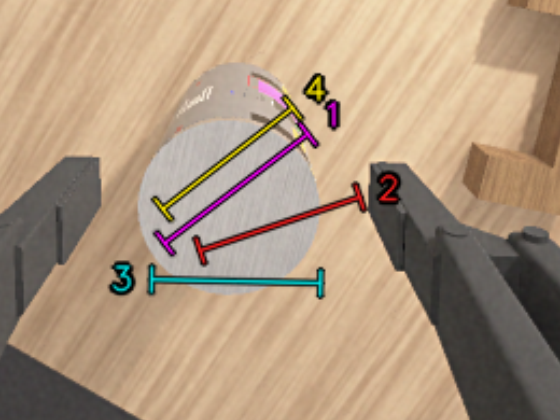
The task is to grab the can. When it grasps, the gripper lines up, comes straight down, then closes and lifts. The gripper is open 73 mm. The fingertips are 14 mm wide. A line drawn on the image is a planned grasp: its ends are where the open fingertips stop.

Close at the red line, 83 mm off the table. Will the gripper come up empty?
Yes
